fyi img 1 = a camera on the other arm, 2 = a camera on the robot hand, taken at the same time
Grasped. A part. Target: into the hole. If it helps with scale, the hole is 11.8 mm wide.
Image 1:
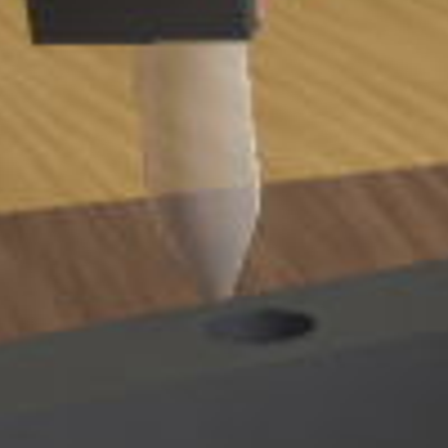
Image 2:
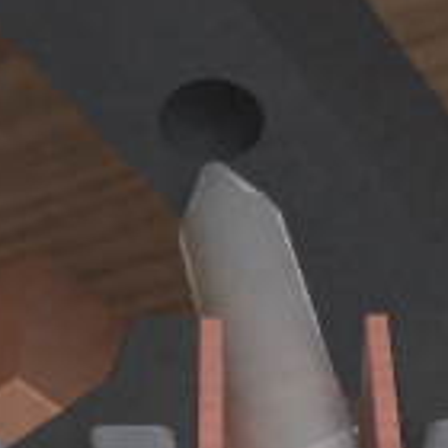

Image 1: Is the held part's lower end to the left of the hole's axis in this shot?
yes
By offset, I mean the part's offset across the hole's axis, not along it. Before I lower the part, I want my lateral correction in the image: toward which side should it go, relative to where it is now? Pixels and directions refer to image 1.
The right.
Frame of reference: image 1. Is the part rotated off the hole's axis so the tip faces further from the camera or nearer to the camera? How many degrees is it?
further, 11 degrees
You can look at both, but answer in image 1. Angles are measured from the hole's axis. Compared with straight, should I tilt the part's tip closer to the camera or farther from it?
Closer to the camera.
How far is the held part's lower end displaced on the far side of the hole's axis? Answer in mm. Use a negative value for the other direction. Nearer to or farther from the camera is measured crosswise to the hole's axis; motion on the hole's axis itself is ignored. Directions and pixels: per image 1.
1
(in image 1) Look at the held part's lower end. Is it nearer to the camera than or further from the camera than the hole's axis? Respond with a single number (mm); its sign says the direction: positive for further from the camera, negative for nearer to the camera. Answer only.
1
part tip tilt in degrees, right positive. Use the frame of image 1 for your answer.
2
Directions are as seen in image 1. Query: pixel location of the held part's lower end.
(216, 296)
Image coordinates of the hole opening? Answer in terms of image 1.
(260, 327)
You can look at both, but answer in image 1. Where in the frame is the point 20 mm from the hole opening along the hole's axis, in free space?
(247, 138)
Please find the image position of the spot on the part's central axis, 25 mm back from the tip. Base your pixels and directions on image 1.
(189, 73)
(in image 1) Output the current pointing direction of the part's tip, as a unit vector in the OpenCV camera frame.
[0.07, 0.83, 0.55]
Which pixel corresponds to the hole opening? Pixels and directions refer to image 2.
(211, 121)
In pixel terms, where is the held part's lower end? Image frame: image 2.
(213, 172)
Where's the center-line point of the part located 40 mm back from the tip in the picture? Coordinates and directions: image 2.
(294, 442)
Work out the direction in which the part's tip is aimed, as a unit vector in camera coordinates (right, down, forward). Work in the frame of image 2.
[-0.21, -0.70, 0.69]
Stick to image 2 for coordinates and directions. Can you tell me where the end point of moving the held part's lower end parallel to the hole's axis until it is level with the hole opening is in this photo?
(213, 152)
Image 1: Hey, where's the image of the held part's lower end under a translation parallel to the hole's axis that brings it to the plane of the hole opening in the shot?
(218, 327)
